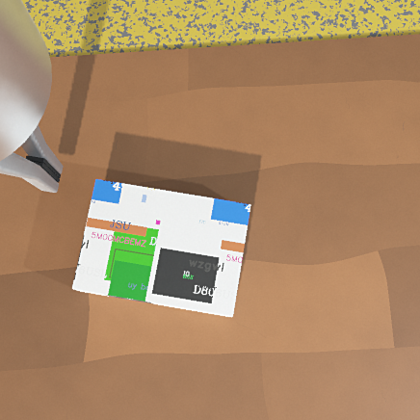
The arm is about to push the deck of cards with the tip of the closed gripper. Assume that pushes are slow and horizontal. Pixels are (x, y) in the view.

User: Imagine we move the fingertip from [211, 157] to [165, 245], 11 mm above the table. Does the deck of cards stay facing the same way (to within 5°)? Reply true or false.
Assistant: true

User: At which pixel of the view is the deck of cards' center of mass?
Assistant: [164, 248]

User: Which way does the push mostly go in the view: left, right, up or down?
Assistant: down
